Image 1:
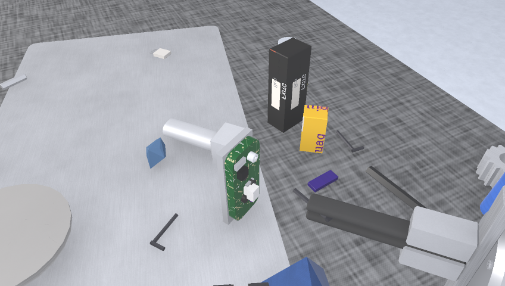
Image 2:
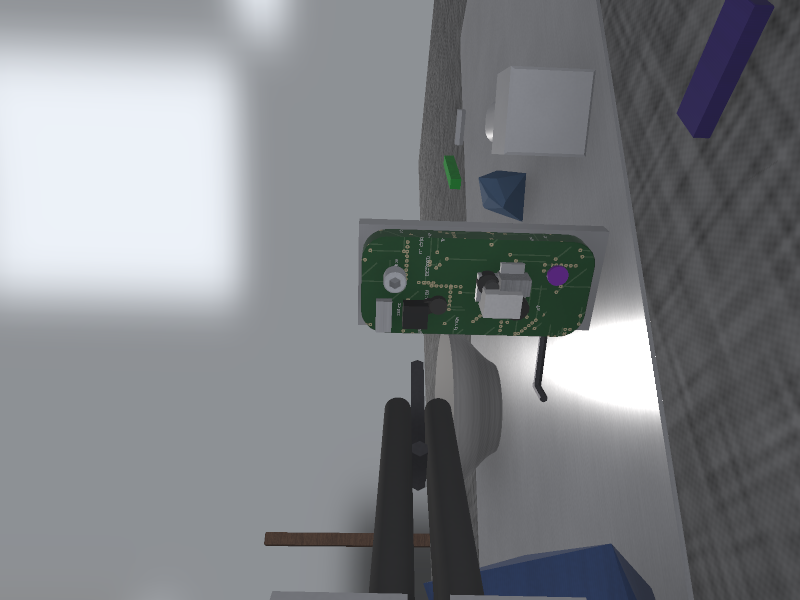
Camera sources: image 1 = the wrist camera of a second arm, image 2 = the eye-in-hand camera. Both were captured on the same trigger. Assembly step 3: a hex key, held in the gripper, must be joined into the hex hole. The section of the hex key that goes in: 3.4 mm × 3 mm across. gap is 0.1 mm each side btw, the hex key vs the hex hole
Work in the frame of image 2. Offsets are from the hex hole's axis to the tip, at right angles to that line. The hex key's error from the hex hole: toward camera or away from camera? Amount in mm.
Away from camera, 5.9 mm.

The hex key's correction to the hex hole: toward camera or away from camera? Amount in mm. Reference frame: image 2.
Toward camera, 5.9 mm.

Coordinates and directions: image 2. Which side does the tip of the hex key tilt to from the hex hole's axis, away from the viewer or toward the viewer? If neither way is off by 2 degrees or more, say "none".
Toward

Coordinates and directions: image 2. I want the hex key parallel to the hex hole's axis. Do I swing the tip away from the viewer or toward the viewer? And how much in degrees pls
16.2 degrees away
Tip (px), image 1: (294, 189)
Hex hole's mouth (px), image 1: (255, 158)
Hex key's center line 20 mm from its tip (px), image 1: (315, 208)
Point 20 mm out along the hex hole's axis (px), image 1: (279, 170)
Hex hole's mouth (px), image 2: (395, 283)
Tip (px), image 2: (417, 363)
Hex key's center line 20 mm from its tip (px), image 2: (417, 433)
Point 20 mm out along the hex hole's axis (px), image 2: (396, 314)
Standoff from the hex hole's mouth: 35.3 mm
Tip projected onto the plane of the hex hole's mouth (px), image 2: (411, 300)
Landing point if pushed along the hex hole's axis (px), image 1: (251, 167)

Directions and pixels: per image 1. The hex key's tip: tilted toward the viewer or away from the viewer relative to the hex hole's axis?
Away

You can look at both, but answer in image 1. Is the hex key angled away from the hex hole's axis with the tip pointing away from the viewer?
Yes
